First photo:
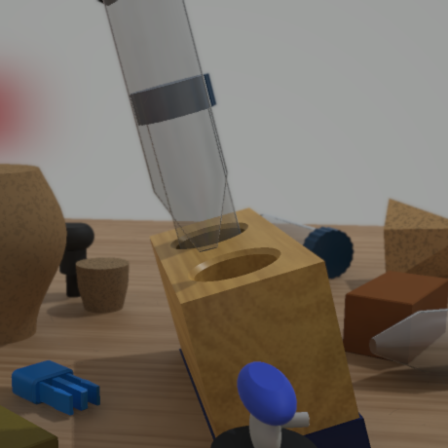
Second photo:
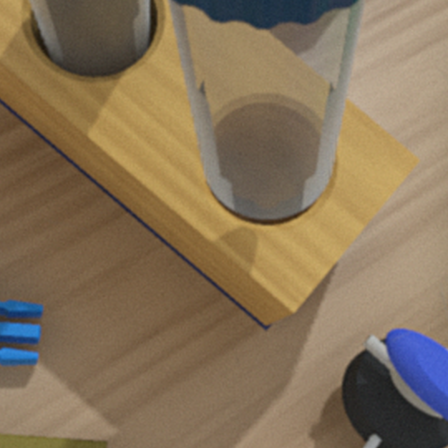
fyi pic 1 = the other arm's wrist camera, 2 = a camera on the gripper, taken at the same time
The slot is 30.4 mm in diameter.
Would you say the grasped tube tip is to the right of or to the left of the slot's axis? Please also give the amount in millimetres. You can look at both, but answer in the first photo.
7.4 mm left
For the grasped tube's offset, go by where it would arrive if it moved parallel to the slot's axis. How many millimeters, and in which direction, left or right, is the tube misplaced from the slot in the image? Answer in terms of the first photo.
7.4 mm, left
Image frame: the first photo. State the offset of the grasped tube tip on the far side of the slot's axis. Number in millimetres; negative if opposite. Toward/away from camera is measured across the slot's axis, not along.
-6.6
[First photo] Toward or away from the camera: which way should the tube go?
Away from the camera
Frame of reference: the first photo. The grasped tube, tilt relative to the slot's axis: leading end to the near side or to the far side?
near side
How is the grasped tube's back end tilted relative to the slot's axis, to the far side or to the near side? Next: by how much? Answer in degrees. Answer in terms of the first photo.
10° to the far side
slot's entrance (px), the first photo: (233, 263)
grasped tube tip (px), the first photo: (208, 249)
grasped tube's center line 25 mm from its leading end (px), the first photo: (189, 178)
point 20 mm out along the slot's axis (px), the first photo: (220, 210)
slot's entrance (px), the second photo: (267, 161)
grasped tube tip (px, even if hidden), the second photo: (267, 194)
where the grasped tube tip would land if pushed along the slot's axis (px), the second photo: (263, 202)
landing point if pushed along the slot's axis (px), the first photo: (214, 274)
